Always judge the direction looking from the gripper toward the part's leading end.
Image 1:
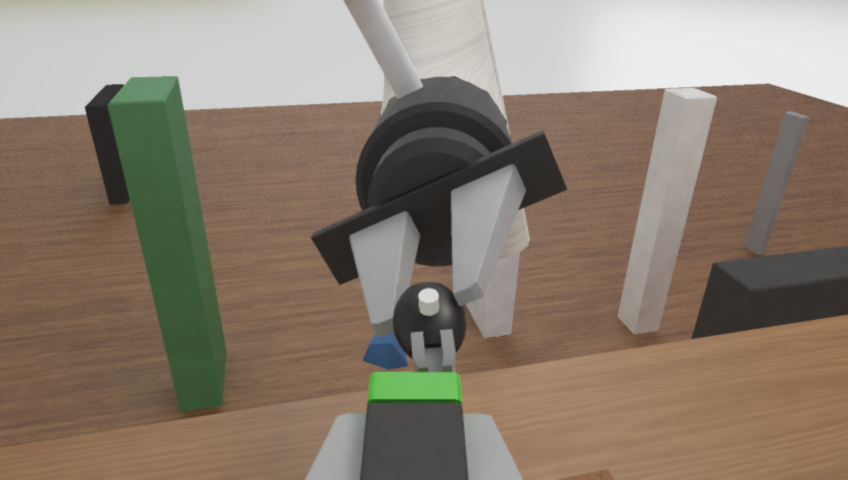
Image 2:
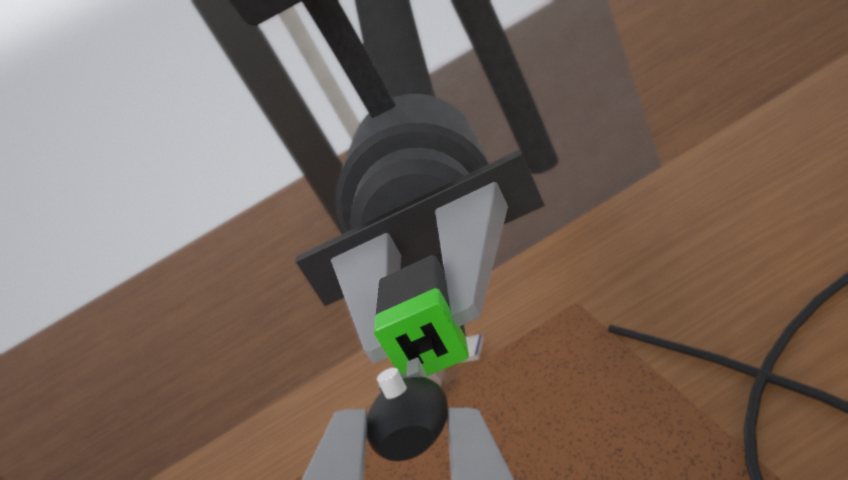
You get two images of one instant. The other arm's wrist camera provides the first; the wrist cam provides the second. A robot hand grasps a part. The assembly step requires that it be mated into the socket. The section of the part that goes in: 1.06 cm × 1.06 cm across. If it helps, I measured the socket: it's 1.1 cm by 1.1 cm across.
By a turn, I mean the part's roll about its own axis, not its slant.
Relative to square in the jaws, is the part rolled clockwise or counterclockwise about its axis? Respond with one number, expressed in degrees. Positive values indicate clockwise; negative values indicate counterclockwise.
-24
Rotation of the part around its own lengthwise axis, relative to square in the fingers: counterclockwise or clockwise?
Counterclockwise
